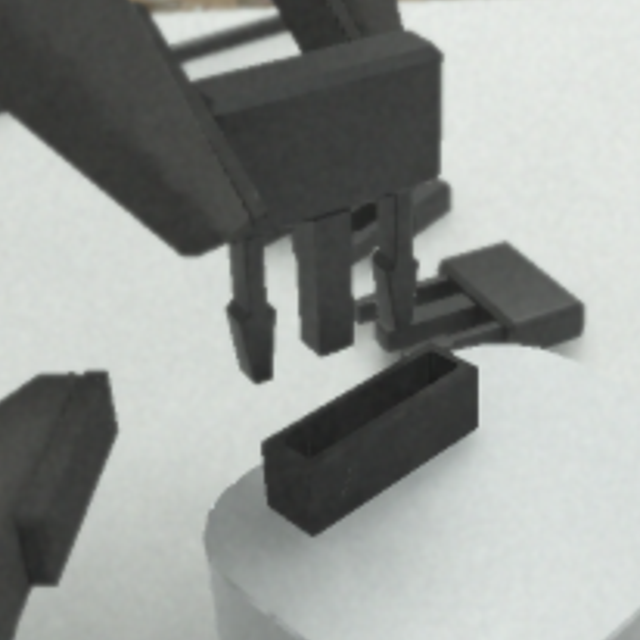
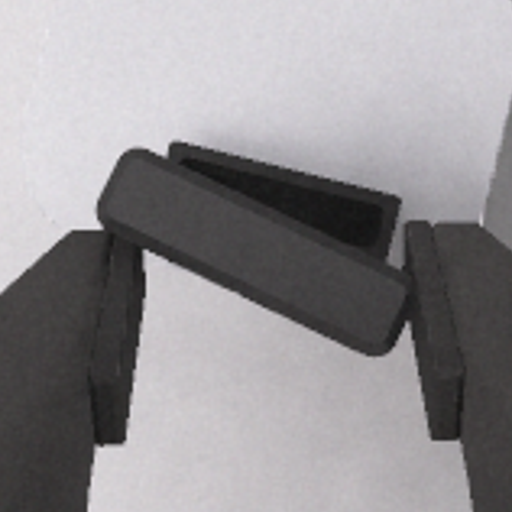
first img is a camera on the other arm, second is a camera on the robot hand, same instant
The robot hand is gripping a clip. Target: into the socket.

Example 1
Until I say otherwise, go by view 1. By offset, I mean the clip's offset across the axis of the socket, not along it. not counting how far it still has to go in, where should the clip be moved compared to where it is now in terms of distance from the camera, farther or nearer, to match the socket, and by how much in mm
nearer, 5.4 mm
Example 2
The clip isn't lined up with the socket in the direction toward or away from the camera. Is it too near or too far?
Too far
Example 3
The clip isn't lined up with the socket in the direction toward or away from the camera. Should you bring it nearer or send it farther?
Nearer
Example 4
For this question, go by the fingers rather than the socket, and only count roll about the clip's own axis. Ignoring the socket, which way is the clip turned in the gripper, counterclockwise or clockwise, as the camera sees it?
It's turned clockwise in the gripper.
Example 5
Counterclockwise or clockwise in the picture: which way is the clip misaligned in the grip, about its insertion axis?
clockwise
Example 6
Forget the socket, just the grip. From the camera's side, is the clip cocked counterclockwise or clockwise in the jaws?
clockwise
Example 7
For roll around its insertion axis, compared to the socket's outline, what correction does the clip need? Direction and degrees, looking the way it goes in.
Counterclockwise 11°
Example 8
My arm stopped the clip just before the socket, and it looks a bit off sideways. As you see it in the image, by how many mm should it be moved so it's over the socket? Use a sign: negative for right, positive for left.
-4.5 mm
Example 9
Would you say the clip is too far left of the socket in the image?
Yes
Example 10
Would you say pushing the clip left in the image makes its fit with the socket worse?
Yes
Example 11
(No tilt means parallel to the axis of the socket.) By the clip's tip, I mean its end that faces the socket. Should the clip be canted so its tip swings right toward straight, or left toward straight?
Right
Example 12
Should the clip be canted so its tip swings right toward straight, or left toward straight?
Right
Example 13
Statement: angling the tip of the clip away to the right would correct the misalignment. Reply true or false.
true
